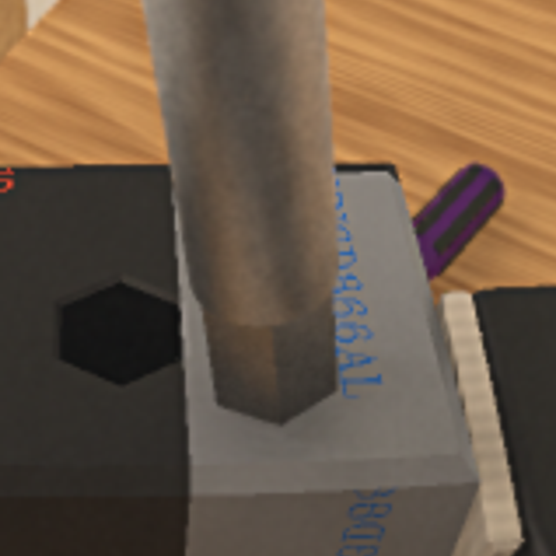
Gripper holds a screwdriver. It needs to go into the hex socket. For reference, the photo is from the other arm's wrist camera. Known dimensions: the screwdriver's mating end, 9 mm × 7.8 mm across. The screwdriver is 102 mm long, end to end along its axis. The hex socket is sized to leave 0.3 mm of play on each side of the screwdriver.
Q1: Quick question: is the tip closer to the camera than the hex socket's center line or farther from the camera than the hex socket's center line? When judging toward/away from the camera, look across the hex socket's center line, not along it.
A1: Closer
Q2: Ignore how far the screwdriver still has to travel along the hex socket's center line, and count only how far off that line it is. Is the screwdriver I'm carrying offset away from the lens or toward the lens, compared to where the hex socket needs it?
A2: It's offset toward the lens.
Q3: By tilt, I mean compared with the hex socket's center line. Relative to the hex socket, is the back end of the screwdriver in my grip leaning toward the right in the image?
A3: No
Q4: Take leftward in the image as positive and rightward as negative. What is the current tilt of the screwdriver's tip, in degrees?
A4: -8.7°
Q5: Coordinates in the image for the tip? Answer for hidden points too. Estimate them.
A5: (274, 377)
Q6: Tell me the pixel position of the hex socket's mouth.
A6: (121, 327)
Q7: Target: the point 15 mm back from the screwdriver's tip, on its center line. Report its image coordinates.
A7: (257, 208)
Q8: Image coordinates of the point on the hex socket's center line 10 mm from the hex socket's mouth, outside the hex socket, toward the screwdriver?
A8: (121, 219)
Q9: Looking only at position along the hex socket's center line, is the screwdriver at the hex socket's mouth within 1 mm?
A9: Yes
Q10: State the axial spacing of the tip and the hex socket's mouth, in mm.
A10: 0.7
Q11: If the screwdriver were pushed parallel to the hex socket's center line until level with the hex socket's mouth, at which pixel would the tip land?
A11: (273, 383)
